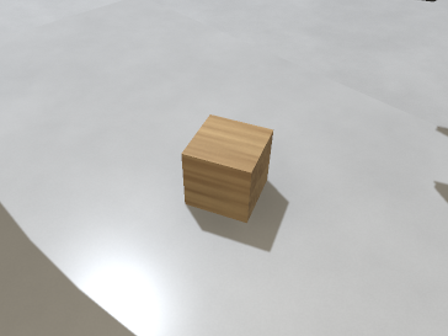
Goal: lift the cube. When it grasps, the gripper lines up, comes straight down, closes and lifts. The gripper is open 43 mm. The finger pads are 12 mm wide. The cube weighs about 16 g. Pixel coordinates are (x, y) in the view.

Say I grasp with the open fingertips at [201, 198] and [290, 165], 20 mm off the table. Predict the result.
It slips out as the fingers close.
